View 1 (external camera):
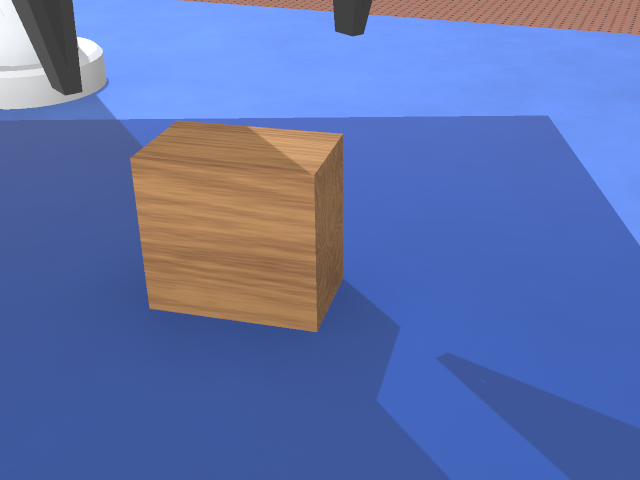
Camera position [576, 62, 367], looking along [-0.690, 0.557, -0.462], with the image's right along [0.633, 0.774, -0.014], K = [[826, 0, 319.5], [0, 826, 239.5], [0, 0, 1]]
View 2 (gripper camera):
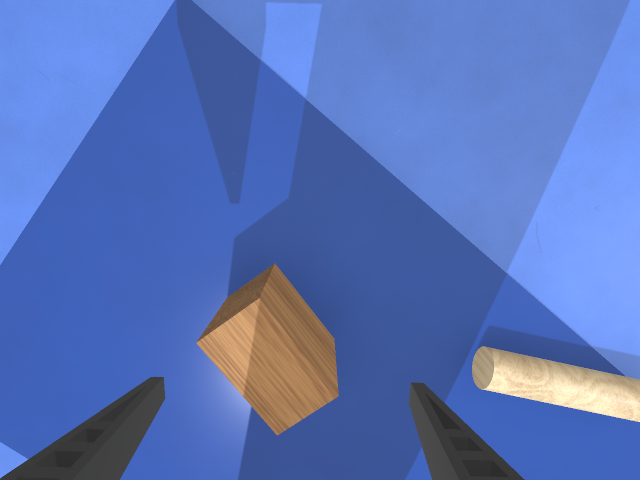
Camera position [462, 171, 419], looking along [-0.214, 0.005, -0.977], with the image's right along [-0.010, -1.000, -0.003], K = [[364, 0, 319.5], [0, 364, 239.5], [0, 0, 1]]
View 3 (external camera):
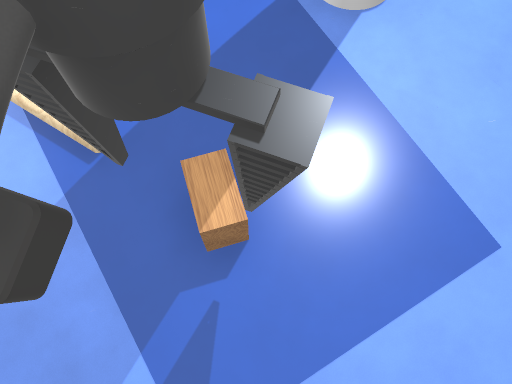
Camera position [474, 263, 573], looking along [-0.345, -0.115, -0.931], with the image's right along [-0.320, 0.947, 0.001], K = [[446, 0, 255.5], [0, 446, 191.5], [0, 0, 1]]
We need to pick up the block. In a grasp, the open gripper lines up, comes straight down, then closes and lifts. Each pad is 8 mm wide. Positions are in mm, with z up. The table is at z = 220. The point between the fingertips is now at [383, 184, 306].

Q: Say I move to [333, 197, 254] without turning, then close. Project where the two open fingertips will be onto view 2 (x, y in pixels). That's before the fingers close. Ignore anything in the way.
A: [192, 412] and [357, 415]

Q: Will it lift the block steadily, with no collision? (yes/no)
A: no

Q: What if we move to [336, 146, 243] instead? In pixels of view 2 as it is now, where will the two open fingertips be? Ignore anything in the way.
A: [291, 393] and [448, 396]
